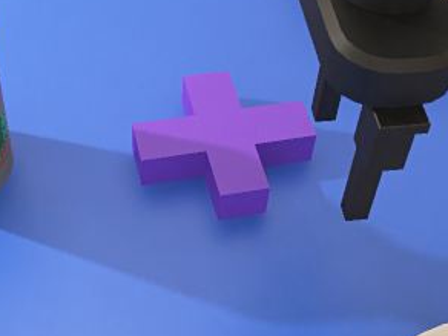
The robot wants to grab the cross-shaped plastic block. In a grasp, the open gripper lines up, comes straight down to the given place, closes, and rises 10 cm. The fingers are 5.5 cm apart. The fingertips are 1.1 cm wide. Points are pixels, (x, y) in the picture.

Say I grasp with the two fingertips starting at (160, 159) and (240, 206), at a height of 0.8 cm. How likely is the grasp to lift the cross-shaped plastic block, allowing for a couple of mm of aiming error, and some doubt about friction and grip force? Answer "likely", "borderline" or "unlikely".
unlikely
